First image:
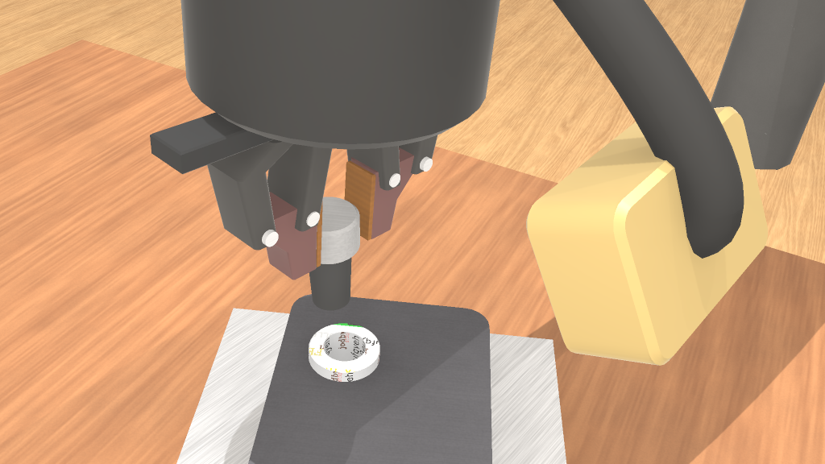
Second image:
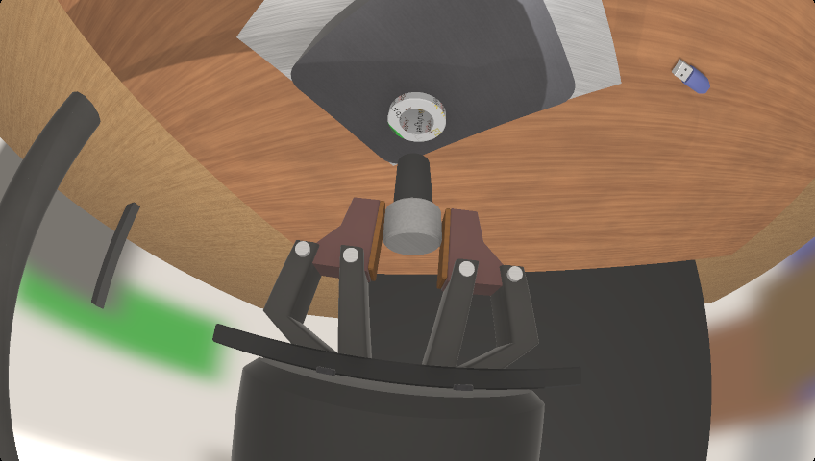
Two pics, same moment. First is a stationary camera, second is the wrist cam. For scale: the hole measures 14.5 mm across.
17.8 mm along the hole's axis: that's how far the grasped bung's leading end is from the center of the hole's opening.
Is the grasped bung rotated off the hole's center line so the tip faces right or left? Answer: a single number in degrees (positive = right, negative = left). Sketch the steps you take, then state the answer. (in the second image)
Tip at x=413, y=164
30 mm back along its center line: x=412, y=231
If it were straight, that would be at x=406, y=231
The difference has a component of 6.6 px right
At about 2.95 px/mm, that's 6.6 / 2.95 = 2.2 mm
Its tail end leans asin(2.2 / 30) = 4° that way, so its tip points left
Answer: -4
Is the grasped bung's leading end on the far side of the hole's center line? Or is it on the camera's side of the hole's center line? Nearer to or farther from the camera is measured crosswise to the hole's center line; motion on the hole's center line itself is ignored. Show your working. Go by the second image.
The second image: tip at x=413, y=164, hole at x=416, y=121
The first image: tip at x=331, y=297, hole at x=344, y=346
Let g be the gap along the axis, d the offset away from the second image's camera, and s the offset to the right in the second image
s ≈ 0.7 mm
In the second image it looks 16.7 mm out along the axis: 0.66 g + 0.76 d = 16.7
In the first image it looks -5.1 mm across the axis (right is positive): -0.69 d - 0.72 s = -5.1
Solving: g = 17.6 mm, d = 6.7 mm
Answer: far side
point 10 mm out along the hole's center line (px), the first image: x=345, y=324
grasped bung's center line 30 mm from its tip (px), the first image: x=328, y=226
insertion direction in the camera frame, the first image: [-0.08, 0.81, 0.57]
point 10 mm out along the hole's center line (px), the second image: x=414, y=138
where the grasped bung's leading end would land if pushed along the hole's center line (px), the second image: x=416, y=133
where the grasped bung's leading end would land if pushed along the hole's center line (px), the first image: x=330, y=337
